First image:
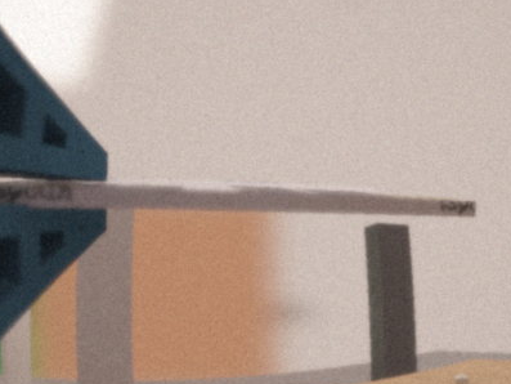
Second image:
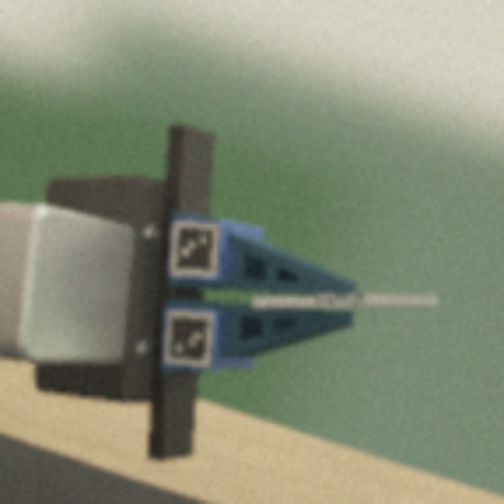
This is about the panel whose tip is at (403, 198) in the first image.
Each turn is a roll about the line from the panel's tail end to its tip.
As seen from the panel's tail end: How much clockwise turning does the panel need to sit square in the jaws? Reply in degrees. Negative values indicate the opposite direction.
-4
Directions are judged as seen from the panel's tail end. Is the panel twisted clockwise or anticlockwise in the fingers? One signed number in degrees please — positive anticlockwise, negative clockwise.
-4
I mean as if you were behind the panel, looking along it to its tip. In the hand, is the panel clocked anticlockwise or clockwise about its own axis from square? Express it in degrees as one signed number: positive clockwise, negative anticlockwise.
4
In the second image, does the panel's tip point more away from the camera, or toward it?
toward
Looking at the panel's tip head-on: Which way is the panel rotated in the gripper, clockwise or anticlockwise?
anticlockwise
